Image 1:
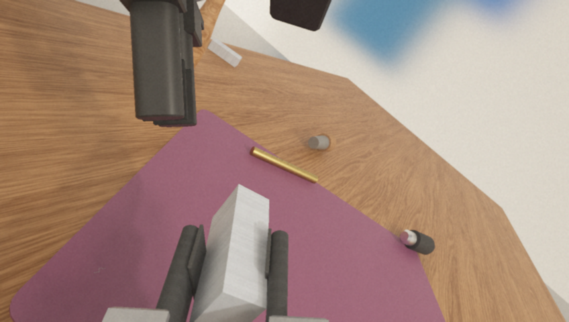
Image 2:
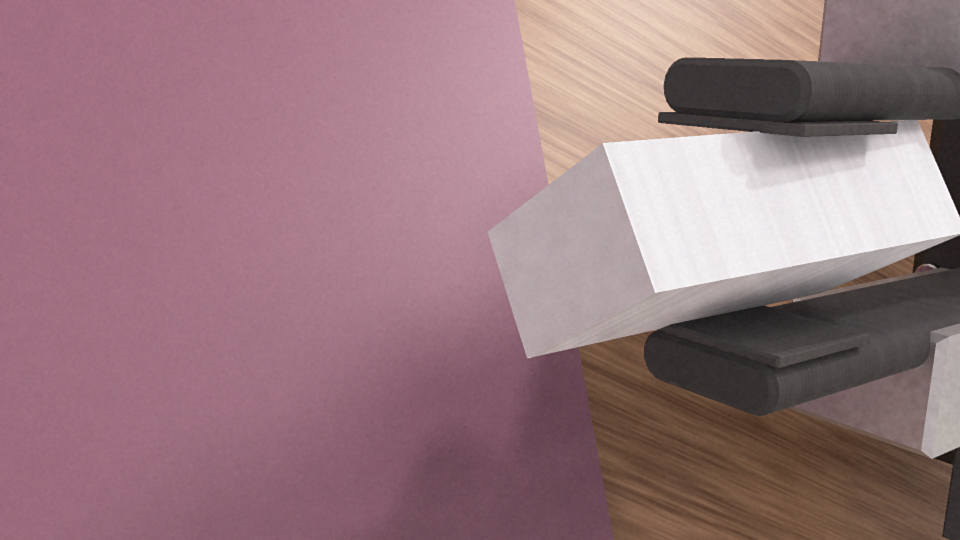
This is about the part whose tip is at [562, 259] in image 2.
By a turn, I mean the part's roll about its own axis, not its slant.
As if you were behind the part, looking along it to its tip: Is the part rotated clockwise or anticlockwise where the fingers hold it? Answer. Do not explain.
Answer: clockwise
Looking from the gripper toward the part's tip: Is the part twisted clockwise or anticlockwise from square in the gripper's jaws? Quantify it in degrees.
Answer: clockwise, 31 degrees
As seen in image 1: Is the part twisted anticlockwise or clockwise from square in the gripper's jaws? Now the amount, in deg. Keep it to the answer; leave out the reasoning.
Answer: clockwise, 31 degrees
